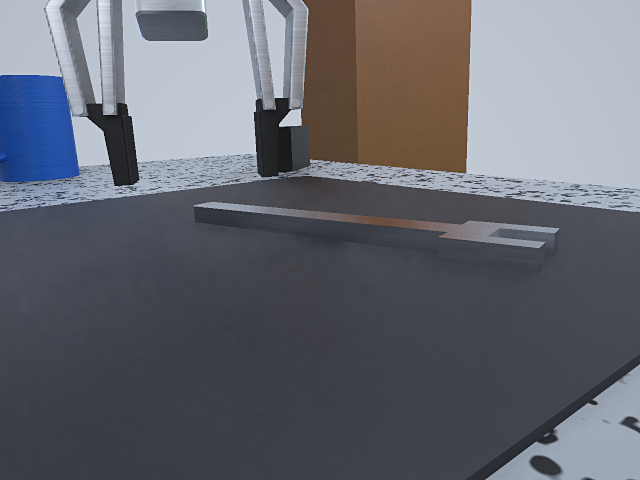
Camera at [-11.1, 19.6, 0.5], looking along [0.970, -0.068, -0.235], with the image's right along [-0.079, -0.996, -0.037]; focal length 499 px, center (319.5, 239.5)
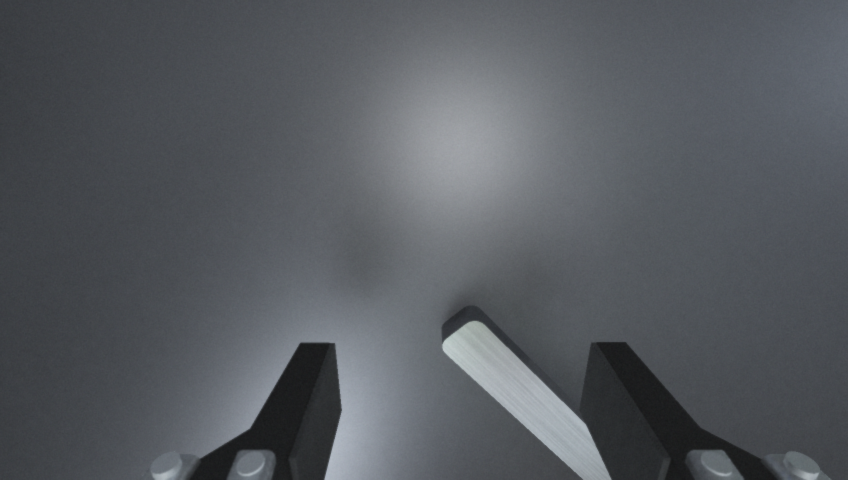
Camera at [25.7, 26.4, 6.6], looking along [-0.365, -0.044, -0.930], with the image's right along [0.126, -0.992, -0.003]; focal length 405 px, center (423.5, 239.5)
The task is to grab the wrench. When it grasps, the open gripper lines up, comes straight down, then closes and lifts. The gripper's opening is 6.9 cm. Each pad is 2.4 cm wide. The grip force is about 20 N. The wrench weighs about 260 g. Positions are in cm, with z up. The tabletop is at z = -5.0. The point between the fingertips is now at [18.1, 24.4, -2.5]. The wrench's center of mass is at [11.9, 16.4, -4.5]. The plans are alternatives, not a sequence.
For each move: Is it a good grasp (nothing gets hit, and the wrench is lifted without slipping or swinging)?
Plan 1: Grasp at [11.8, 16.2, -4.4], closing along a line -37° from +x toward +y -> Yes.
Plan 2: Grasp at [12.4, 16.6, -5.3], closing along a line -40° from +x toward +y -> No.
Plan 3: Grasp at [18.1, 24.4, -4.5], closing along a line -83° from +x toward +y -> No.
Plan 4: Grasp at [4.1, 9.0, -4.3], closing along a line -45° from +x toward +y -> No.
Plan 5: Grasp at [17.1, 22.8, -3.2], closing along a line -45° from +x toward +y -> No.
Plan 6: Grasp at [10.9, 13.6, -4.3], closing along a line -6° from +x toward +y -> No.
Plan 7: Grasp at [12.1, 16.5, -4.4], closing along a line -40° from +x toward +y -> Yes.
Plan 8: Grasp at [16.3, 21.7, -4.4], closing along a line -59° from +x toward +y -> Yes.
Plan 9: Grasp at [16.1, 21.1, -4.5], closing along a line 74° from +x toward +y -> No.
